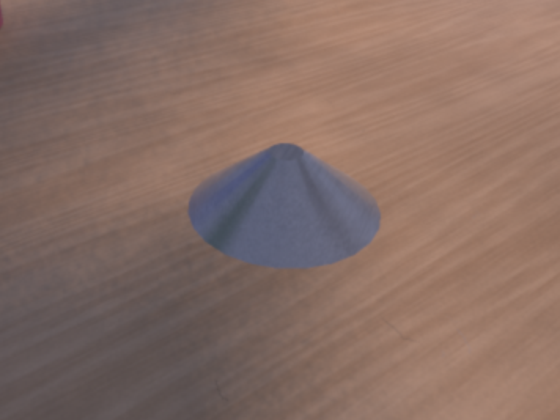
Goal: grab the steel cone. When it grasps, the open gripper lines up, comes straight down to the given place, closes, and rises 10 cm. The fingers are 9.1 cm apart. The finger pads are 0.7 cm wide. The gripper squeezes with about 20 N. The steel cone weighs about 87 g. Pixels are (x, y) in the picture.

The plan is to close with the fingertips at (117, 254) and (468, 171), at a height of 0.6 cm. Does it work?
No
